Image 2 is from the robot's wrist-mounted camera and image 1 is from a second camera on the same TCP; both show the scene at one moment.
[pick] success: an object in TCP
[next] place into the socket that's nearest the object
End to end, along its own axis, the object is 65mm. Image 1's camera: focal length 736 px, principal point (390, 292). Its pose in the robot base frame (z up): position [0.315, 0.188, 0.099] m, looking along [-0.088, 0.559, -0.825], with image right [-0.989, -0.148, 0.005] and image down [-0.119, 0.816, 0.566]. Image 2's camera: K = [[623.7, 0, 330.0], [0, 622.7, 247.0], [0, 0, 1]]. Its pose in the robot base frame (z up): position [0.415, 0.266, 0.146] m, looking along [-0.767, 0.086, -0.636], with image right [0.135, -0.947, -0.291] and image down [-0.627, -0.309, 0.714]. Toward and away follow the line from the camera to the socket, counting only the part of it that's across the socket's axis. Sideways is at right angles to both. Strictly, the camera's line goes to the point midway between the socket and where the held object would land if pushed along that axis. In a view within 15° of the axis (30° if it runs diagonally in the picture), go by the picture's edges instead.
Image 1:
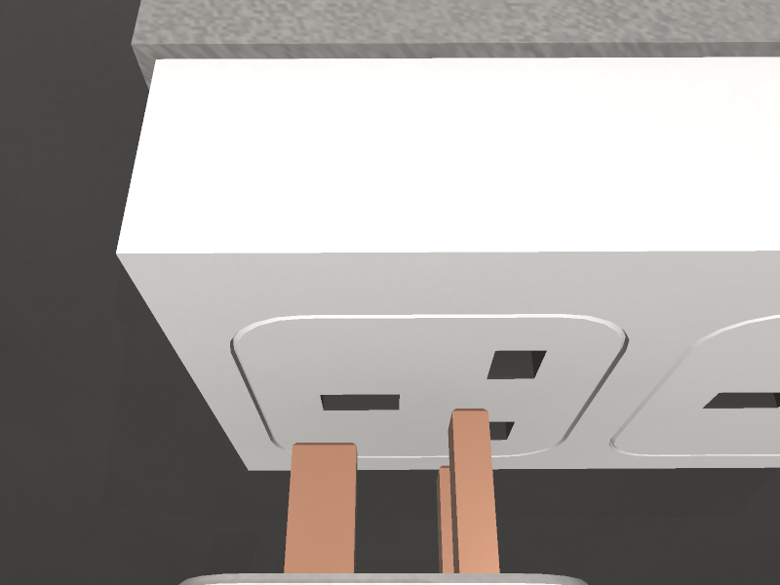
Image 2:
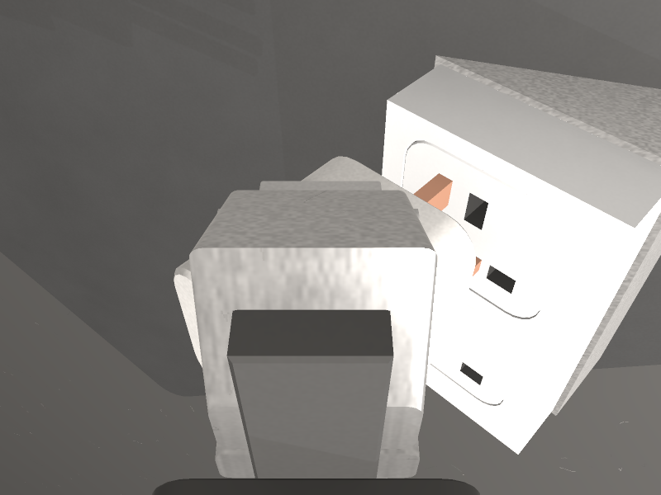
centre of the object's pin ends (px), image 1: (384, 446)
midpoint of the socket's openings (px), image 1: (422, 402)
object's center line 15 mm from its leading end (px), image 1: (384, 570)
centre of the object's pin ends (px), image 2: (440, 210)
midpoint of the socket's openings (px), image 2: (470, 232)
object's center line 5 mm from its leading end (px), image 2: (428, 220)
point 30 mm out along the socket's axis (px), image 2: (395, 302)
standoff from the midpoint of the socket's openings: 2.9 mm
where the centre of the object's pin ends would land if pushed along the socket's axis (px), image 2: (447, 204)
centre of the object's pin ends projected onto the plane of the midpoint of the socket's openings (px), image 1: (384, 424)
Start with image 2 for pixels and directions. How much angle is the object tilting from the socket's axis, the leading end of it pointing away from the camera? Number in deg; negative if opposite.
0
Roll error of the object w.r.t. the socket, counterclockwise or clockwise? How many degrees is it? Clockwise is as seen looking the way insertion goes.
0 degrees
